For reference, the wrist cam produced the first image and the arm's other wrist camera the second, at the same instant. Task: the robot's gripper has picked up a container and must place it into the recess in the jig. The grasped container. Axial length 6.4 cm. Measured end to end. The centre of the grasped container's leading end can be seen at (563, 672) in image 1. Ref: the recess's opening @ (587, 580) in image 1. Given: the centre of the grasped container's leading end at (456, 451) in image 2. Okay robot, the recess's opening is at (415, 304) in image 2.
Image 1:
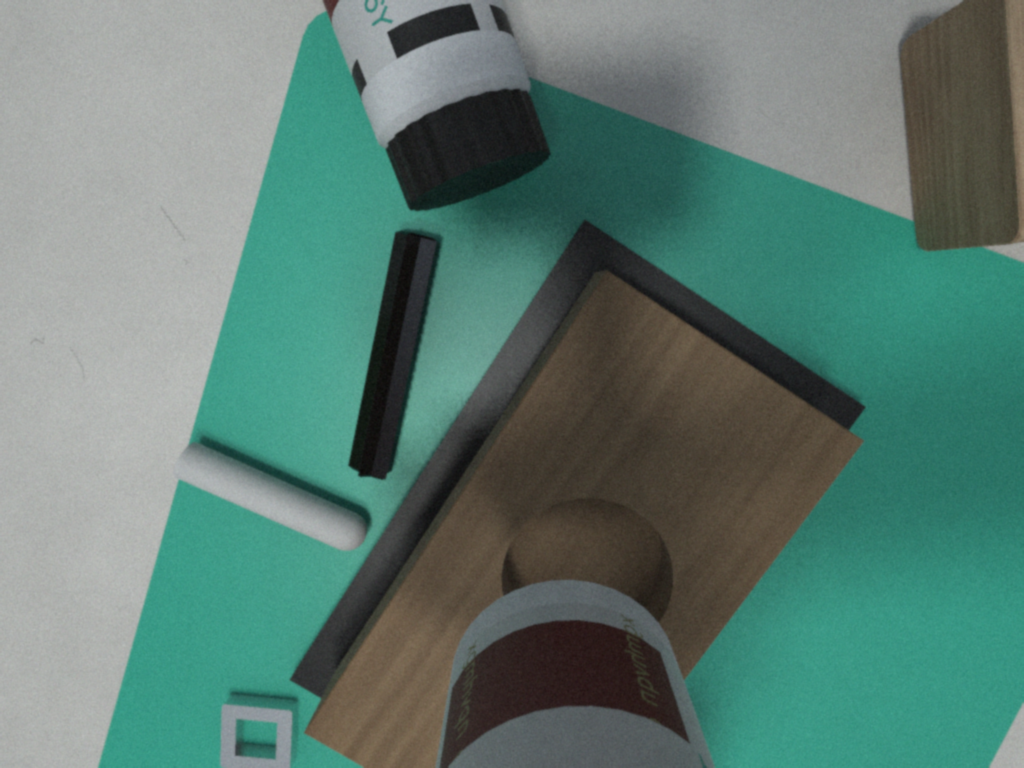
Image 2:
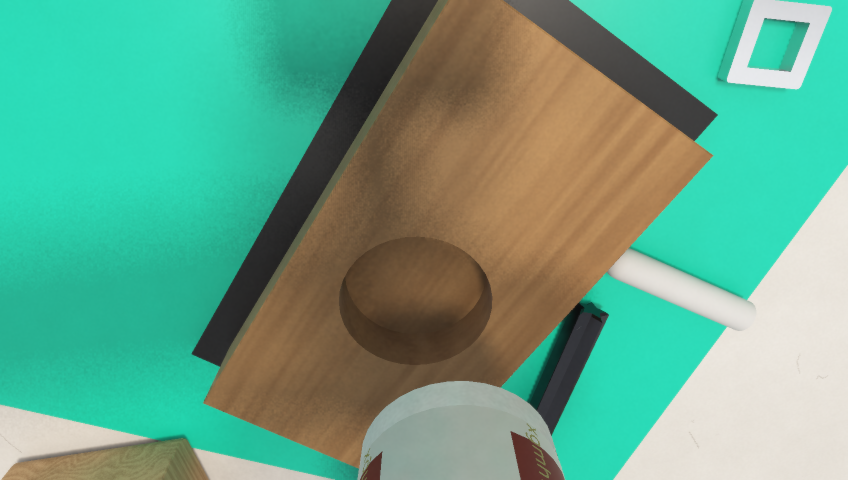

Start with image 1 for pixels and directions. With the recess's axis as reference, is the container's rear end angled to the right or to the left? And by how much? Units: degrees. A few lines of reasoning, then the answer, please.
Leading end at (563, 672)
10 mm back along its center line: (567, 722)
If it were straight, that would be at (566, 717)
The difference has a component of 0.0 px to the right
At about 7.49 px/mm, that's 0.0 / 7.49 = 0.0 mm
Its rear end leans asin(0.0 / 10) = 0° that way
Answer: 0°

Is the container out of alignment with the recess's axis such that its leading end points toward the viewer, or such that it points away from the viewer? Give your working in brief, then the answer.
If it were straight, the container would be seen about 33° from end-on
It's seen about 37° from end-on
Its rear end leans 37 - 33 = 4° away from the viewer, so its leading end points toward the viewer
Answer: toward

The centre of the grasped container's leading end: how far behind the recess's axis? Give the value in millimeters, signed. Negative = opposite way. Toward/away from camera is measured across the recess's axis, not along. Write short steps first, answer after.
Image 1: leading end at (563, 672), recess at (587, 580)
Image 2: leading end at (456, 451), recess at (415, 304)
Let g be the gap along the axis, d the offset away from image 1's camera, and s the offset to the right in image 1
s ≈ -6.3 mm
In image 1 it looks 12.3 mm out along the axis: 0.44 g + 0.9 d + 0.05 s = 12.3
In image 2 it looks 25.3 mm out along the axis: 0.56 g - 0.82 d + 0.12 s = 25.3
Solving: g = 39.1 mm, d = -5.1 mm
Answer: -5.1
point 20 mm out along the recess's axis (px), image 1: (596, 631)
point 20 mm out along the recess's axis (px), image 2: (416, 360)
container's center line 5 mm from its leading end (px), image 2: (458, 473)
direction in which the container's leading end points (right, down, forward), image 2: [-0.01, -0.39, 0.92]
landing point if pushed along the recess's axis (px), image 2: (445, 319)
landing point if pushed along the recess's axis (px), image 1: (554, 561)

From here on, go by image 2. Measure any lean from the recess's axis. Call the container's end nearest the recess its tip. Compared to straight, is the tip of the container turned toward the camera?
No

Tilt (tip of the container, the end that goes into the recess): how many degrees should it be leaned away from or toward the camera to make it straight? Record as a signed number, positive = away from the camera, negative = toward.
-4°
